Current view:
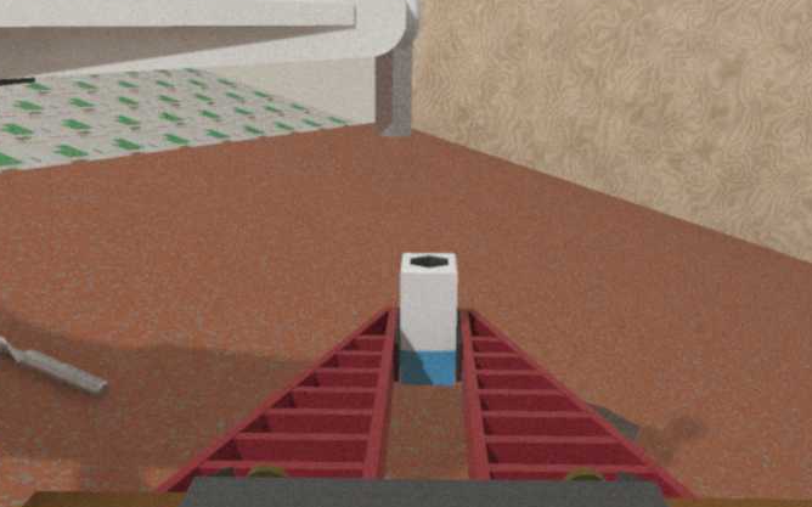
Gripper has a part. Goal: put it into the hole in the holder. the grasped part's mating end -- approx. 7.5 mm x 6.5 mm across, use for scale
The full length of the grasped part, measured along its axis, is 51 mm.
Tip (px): (393, 132)
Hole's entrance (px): (429, 261)
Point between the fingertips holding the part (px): (407, 17)
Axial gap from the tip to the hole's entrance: 23.9 mm
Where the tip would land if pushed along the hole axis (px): (393, 256)
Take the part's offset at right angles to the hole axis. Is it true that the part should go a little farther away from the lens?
No
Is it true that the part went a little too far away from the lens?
Yes
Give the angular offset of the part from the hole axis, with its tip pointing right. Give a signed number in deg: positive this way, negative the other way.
-1.2
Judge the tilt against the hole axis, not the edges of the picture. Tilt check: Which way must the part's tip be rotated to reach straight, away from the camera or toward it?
The tip must be rotated 8.8° toward the camera.
